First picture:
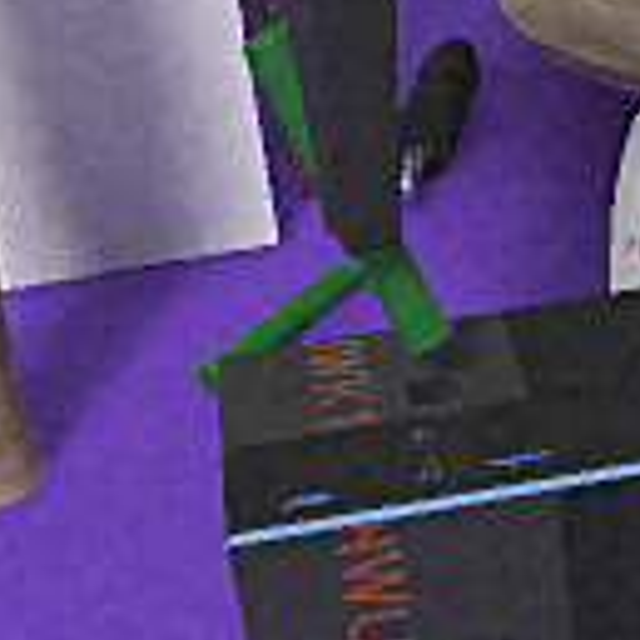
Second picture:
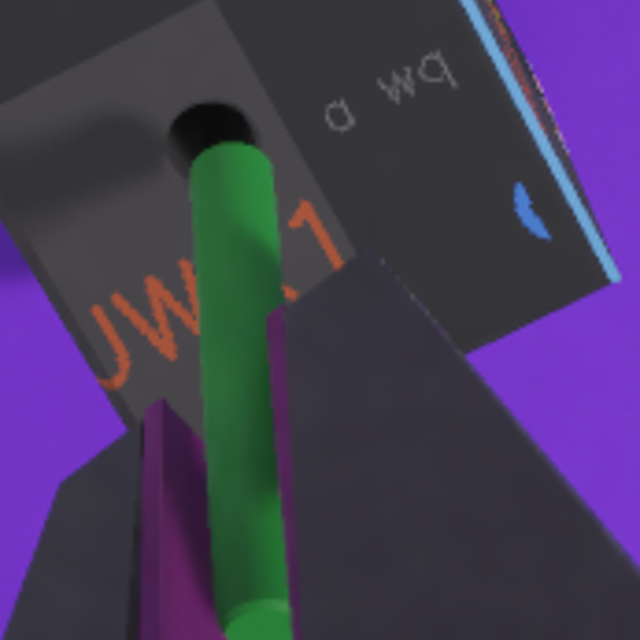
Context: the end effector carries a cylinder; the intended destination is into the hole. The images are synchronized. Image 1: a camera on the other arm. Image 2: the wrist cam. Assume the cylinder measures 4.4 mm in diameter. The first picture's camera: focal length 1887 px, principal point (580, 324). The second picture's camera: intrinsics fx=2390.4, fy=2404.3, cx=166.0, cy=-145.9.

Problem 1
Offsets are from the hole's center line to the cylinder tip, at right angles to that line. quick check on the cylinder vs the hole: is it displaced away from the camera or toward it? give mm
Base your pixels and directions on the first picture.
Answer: toward the camera, 1.2 mm
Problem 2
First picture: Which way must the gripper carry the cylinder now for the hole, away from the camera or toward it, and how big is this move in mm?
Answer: Away from the camera, 1.2 mm.
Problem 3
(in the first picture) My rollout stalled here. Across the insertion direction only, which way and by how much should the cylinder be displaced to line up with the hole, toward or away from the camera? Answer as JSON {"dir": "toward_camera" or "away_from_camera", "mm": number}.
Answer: {"dir": "away_from_camera", "mm": 1.2}
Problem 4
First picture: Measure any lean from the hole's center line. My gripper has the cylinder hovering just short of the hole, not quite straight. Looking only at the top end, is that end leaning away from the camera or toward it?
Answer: Away from the camera.
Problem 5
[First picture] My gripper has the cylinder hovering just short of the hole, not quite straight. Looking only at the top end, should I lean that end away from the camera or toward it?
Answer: Toward the camera.
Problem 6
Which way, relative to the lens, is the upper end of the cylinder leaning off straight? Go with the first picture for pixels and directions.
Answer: Away from the lens
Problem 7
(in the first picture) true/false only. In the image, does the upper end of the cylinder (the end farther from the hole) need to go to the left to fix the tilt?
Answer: false
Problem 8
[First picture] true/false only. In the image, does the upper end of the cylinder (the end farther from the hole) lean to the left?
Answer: true
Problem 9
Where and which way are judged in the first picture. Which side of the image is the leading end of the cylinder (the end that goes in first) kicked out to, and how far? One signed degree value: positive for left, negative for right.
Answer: -19°
